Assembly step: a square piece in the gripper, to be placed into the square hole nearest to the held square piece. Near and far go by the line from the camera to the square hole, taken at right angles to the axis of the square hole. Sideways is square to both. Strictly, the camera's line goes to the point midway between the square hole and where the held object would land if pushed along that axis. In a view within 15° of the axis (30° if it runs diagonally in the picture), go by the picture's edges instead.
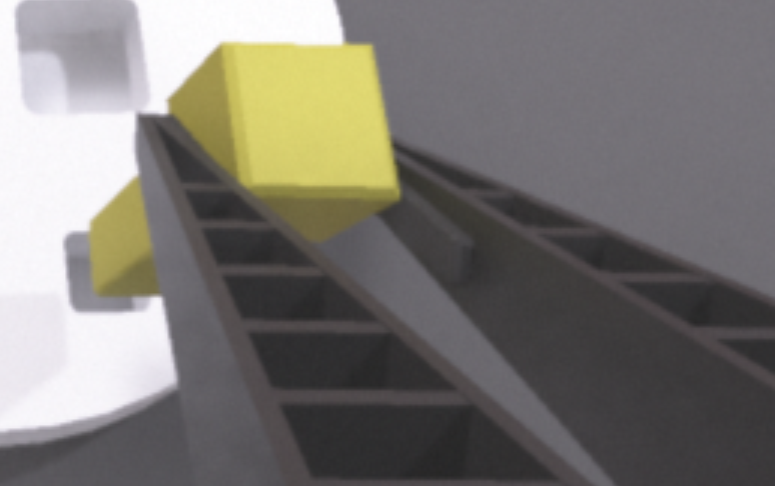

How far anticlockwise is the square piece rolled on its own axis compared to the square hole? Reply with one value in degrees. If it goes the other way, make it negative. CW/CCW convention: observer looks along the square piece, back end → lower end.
-1
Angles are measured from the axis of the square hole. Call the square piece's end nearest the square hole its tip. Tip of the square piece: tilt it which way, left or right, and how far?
7° to the right
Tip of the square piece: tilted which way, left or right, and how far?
7° to the left
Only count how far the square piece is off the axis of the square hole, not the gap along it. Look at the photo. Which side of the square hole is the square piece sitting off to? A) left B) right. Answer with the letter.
B
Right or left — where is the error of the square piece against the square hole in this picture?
Right
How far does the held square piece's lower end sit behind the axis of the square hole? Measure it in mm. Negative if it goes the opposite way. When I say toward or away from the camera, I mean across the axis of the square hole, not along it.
-1.7
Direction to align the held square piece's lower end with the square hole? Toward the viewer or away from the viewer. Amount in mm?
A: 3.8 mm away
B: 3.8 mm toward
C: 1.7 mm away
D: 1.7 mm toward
C
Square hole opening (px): [106, 271]
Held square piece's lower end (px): [128, 256]
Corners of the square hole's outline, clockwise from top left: [61, 231], [142, 229], [153, 311], [70, 314]
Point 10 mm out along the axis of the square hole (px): [114, 256]
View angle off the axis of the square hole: 15 degrees
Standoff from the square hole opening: 20.1 mm
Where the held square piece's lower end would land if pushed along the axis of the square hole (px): [111, 286]
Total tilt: 7 degrees
